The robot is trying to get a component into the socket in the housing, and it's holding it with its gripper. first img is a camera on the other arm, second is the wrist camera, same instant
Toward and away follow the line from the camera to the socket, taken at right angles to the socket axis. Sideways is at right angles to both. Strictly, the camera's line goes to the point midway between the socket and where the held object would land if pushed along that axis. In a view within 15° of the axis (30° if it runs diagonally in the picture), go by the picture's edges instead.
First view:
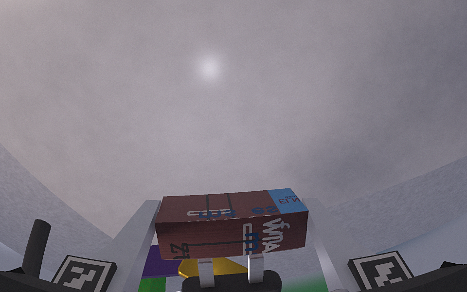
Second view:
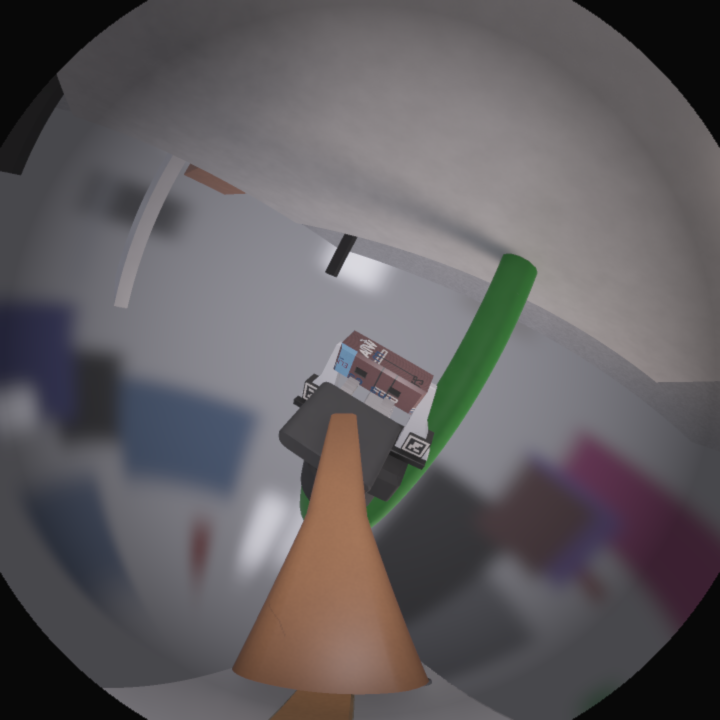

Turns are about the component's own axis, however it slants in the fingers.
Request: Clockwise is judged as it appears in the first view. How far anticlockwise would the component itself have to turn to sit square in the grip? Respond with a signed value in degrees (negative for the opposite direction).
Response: -18
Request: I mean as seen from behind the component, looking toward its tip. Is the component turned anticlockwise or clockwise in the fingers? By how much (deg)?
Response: Clockwise, 18°
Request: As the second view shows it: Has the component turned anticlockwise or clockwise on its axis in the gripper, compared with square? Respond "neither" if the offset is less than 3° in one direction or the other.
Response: Clockwise
